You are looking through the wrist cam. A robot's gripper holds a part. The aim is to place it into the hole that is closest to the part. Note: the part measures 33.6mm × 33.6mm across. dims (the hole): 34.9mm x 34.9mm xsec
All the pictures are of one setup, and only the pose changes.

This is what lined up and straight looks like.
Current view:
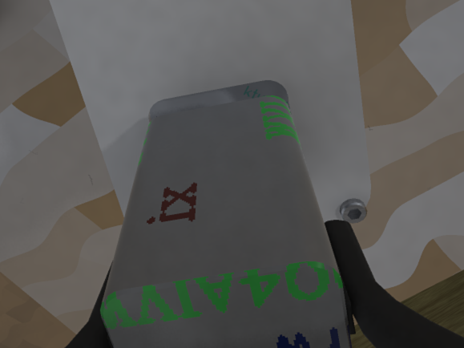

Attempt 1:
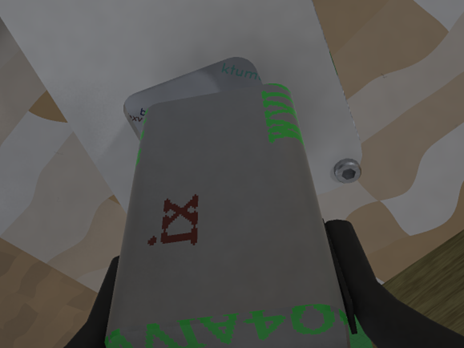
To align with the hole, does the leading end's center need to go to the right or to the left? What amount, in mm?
left, 5 mm

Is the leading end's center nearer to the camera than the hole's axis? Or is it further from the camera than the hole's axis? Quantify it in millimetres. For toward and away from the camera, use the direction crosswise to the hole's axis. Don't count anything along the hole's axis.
nearer, 1 mm

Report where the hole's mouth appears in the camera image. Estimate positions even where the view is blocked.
(208, 132)

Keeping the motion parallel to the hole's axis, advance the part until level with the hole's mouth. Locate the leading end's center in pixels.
(226, 128)

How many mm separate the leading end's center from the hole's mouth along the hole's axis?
8 mm

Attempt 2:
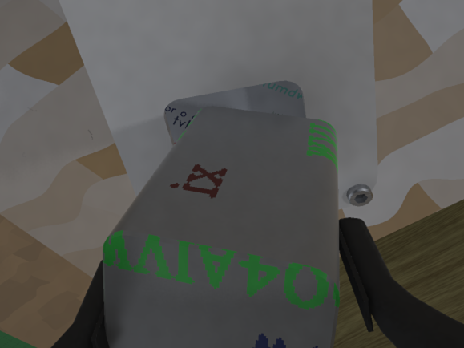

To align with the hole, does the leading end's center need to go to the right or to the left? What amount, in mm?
left, 4 mm

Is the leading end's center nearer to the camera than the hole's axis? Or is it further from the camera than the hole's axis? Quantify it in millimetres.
further, 2 mm

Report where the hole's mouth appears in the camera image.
(241, 144)

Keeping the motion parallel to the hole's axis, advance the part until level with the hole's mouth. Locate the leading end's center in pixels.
(255, 147)

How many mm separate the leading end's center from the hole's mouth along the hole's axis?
11 mm

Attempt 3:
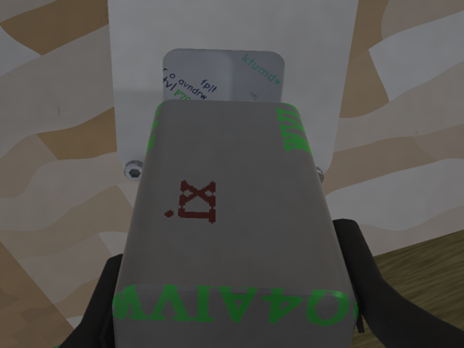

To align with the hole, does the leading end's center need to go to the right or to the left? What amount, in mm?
left, 1 mm

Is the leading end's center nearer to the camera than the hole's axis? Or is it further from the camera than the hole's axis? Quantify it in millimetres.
0 mm

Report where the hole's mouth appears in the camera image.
(222, 104)

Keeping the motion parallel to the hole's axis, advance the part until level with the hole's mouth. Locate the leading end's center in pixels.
(223, 103)

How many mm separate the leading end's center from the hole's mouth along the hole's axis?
27 mm

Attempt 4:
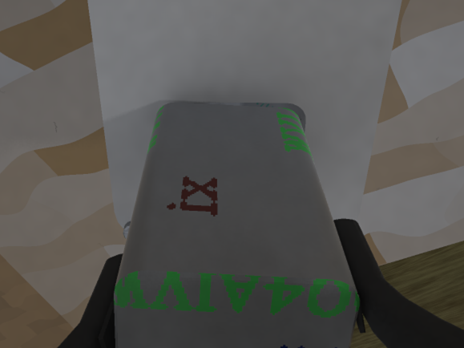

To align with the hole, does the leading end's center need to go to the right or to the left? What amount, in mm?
right, 2 mm

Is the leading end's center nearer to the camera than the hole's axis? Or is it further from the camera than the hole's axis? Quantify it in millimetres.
nearer, 2 mm

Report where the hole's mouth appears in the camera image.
(232, 160)

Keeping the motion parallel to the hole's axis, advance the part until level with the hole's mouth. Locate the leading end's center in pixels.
(224, 153)

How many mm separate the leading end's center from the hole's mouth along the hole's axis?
5 mm

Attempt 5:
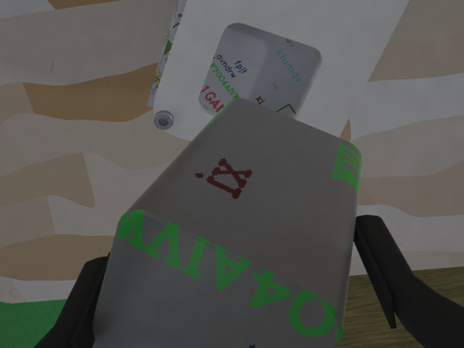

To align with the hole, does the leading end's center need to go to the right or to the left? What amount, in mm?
right, 1 mm

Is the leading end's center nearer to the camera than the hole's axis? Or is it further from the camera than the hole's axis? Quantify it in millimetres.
further, 2 mm

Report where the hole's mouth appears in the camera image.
(258, 81)

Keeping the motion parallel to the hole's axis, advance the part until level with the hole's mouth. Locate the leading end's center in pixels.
(256, 87)

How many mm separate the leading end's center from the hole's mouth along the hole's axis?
52 mm

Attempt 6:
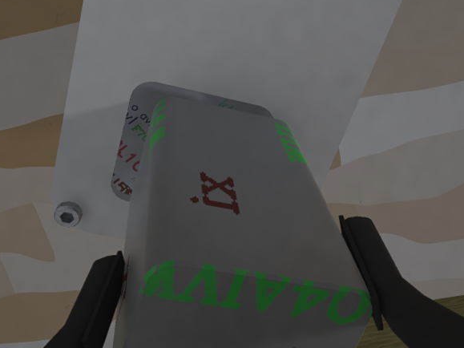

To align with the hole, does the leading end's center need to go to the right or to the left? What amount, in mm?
left, 5 mm

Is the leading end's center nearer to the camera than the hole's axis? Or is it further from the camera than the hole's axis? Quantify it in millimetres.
further, 2 mm

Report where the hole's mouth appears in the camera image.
(190, 155)

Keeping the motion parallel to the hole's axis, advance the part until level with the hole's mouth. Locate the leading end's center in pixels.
(209, 162)

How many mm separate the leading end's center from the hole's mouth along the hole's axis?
3 mm

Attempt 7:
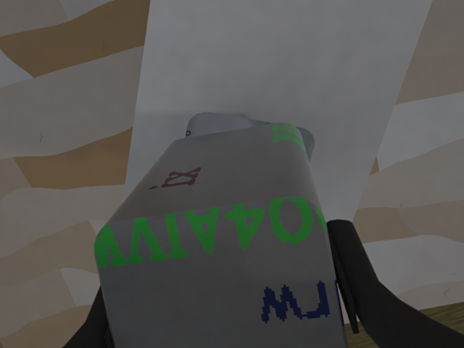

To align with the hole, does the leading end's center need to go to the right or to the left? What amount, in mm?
0 mm

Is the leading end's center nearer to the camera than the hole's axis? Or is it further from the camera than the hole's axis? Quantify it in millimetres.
nearer, 4 mm

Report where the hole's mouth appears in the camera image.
(241, 174)

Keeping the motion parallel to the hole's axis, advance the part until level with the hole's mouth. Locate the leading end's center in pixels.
(239, 160)

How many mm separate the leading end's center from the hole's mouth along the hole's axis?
16 mm
